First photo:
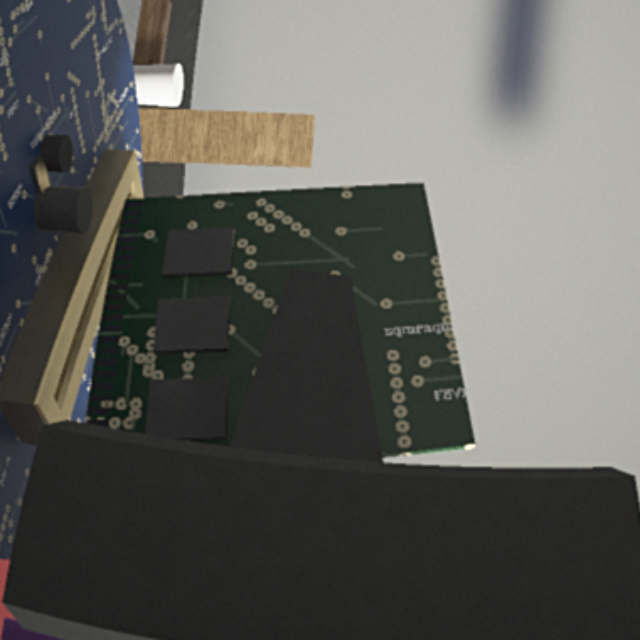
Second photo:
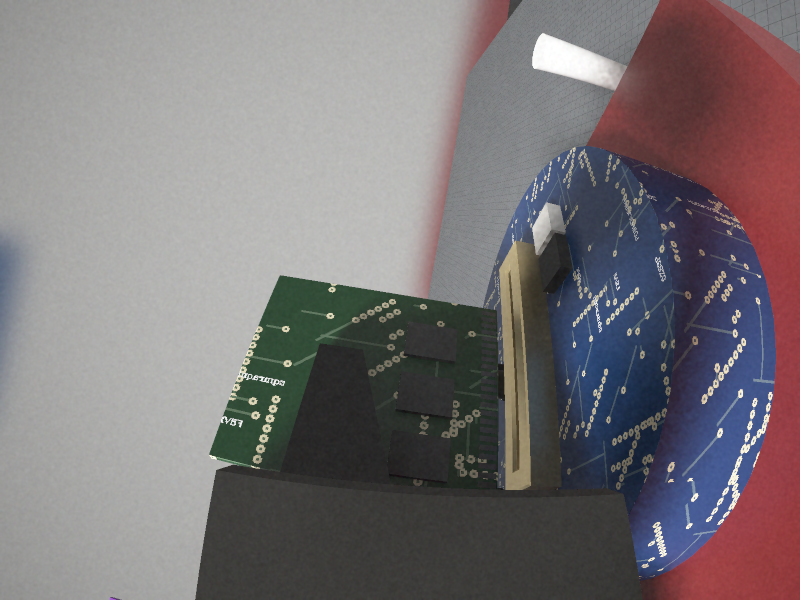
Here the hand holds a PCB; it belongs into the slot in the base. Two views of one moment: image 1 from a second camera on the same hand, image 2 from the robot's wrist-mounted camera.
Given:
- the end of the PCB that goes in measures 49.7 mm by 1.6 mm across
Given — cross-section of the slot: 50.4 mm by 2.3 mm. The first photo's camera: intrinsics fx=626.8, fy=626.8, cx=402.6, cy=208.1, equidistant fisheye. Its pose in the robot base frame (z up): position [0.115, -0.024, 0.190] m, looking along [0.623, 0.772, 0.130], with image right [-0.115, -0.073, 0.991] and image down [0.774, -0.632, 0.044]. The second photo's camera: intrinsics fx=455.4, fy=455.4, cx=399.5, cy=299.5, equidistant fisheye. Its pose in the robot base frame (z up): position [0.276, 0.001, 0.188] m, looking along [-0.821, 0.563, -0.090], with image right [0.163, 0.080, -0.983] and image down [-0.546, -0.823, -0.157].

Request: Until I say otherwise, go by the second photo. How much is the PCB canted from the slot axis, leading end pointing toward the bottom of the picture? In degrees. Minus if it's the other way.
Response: +0.9
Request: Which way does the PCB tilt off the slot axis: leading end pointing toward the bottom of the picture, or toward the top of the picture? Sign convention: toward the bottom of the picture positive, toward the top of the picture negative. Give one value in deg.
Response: +0.9
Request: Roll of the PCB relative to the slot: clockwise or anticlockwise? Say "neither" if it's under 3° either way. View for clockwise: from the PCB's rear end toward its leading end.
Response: Anticlockwise
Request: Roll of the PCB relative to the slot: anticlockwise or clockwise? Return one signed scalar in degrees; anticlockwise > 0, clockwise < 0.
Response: +8.8
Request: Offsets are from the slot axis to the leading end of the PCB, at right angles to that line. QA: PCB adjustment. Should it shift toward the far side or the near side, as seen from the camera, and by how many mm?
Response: Far side, 3.1 mm
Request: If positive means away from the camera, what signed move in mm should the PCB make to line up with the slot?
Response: +3.1 mm
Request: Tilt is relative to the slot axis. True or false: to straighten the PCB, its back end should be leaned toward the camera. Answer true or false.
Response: true
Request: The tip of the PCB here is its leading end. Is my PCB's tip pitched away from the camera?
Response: No.
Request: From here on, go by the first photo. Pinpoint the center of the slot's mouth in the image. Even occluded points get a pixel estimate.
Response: [99, 278]
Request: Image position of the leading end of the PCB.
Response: [102, 316]
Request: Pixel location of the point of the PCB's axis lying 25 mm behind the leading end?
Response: [253, 311]
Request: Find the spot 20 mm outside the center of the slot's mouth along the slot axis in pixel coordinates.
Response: [210, 285]
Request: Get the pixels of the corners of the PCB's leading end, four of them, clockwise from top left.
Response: [123, 200], [126, 206], [84, 462], [80, 458]
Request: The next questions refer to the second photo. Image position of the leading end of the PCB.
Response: [497, 397]
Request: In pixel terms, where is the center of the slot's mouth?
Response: [512, 358]
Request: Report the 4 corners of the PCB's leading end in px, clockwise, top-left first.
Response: [497, 311], [497, 503], [495, 505], [495, 316]
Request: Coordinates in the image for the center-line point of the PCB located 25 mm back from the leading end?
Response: [382, 380]
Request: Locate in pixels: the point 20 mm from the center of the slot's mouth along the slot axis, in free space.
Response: [426, 346]
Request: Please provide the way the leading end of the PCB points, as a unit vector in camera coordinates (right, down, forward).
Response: [0.99, 0.16, -0.01]
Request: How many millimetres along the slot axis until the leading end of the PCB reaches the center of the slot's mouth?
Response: 3.5 mm
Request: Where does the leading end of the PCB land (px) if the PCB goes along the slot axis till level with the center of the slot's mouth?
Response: [512, 398]
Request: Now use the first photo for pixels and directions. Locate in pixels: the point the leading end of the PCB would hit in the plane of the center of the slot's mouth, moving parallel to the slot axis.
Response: [82, 314]
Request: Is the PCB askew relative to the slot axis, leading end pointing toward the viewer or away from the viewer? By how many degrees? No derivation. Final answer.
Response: 1.2° away
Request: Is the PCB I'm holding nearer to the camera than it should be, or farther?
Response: It's nearer than it should be.
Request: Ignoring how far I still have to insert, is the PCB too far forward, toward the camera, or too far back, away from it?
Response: It's too far forward.
